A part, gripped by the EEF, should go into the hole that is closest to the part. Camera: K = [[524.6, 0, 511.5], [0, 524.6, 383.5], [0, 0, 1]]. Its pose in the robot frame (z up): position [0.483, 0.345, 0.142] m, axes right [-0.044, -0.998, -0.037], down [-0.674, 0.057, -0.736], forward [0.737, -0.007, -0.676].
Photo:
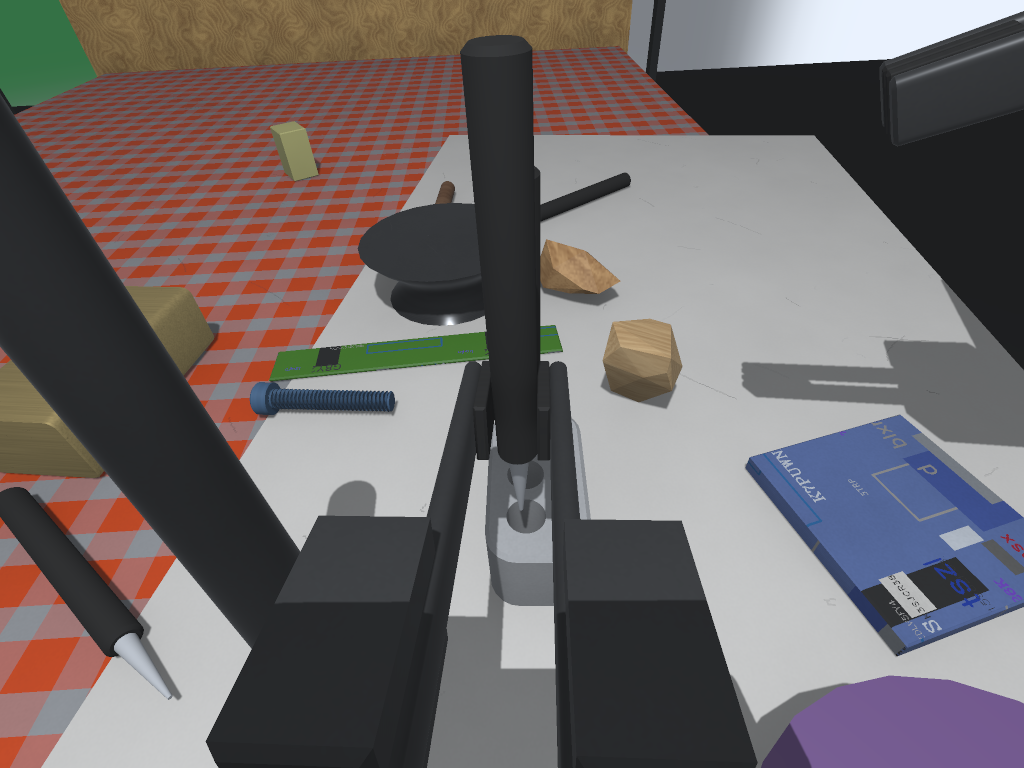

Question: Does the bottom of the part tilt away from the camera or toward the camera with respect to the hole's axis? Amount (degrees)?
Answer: 0 degrees
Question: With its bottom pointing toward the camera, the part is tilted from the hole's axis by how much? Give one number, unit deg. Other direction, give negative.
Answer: 0
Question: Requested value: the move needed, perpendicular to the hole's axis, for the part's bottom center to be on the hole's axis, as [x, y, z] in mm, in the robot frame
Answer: [0.1, -1.2, 0.0]
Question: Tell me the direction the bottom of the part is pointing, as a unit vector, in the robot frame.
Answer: [-0.01, -0.01, -1.00]
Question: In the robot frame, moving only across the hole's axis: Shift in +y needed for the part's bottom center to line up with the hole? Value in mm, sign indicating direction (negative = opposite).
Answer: -1
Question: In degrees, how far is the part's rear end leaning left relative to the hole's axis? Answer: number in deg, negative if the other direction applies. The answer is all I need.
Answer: 0
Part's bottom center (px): [521, 508]
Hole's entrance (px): [526, 516]
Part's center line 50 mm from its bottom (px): [512, 356]
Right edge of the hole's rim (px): [545, 515]
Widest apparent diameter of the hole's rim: 39 px
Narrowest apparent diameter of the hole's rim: 34 px
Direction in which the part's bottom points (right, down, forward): [0.04, 0.74, 0.67]
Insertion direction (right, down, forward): [0.04, 0.74, 0.68]
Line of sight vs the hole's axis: 33 degrees
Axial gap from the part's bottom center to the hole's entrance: 4 mm
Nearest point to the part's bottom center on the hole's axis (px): [525, 508]
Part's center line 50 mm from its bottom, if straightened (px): [514, 357]
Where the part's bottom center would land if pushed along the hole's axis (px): [521, 516]
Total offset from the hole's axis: 1 mm
